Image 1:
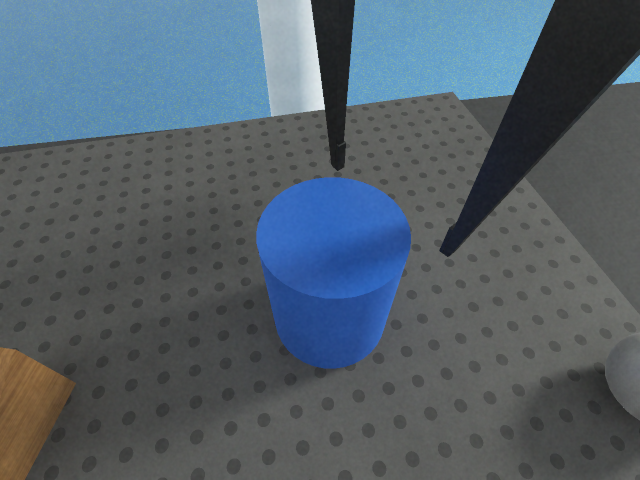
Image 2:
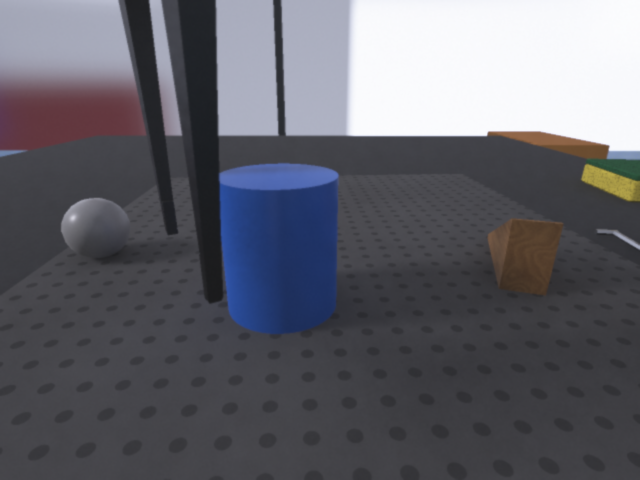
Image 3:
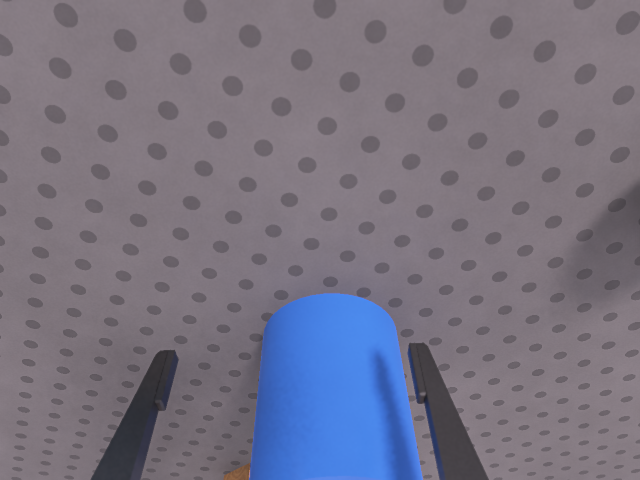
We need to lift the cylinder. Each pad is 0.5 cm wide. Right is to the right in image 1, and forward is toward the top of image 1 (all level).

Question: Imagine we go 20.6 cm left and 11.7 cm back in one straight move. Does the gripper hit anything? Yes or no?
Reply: Yes
